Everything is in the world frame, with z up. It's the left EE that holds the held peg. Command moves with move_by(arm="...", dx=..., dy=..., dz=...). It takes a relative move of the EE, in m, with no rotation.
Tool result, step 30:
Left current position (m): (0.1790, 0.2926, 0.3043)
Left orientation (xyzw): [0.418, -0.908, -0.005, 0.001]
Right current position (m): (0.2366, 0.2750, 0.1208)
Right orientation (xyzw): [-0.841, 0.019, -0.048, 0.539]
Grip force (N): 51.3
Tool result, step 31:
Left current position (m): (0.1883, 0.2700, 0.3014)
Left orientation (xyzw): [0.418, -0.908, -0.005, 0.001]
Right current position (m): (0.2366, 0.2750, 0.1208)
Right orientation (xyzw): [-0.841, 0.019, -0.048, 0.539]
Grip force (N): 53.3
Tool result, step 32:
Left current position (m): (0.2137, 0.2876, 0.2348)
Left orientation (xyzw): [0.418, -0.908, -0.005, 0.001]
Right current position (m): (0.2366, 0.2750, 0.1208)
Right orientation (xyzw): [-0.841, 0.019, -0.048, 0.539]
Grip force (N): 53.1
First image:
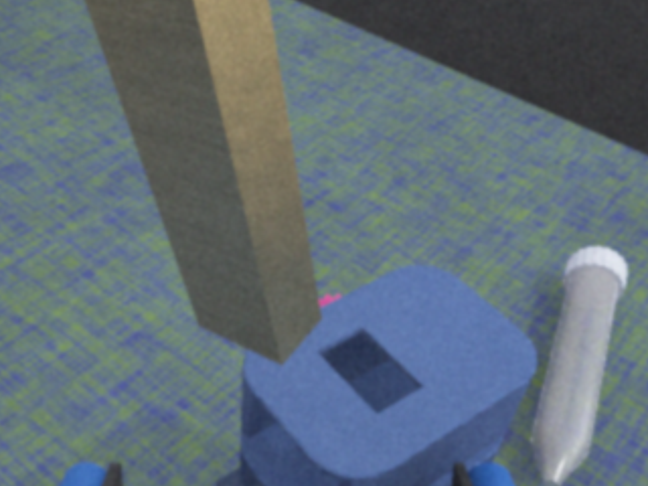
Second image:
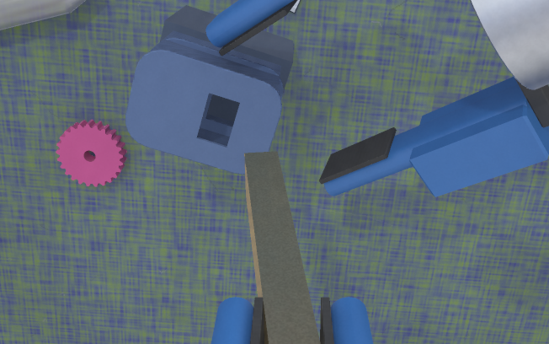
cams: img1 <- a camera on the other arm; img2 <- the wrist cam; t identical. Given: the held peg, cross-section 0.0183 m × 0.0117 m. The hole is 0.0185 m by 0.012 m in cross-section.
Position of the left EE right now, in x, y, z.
(0.2137, 0.2876, 0.2348)

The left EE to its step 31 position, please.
move_by(arm="left", dx=-0.0254, dy=-0.0176, dz=0.0666)

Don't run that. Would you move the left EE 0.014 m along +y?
move_by(arm="left", dx=0.0000, dy=0.0140, dz=0.0000)

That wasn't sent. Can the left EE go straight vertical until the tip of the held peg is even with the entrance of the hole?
move_by(arm="left", dx=0.0000, dy=0.0000, dz=-0.0170)
